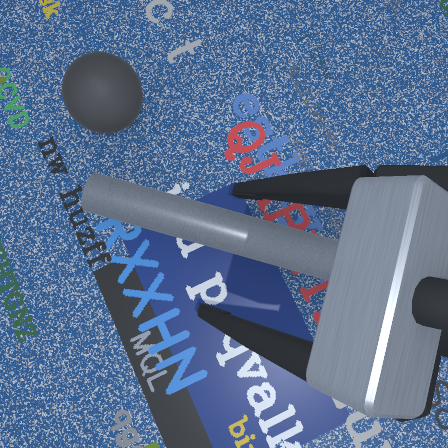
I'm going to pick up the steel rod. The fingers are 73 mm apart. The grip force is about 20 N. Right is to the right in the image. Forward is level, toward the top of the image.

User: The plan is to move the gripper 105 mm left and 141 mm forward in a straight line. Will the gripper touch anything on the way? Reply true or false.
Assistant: true
